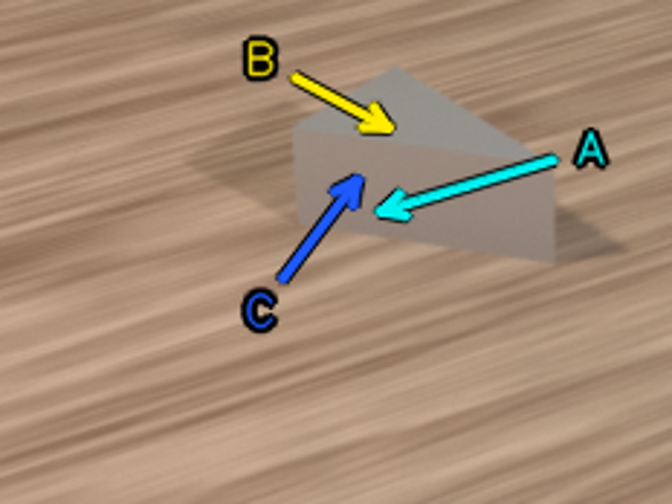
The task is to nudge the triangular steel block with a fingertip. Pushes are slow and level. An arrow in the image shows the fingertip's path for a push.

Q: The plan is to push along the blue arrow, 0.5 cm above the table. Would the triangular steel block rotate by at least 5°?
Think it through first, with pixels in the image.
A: The push goes from [282, 278] to [357, 180].
In the image, it goes mostly up.
The center of mass is at [414, 166]. Projected to the push's height, it's at [415, 198].
The push's line passes left of the center of mass.
Pushing up, left of the center of mass, turns it clockwise.
Answer: Yes
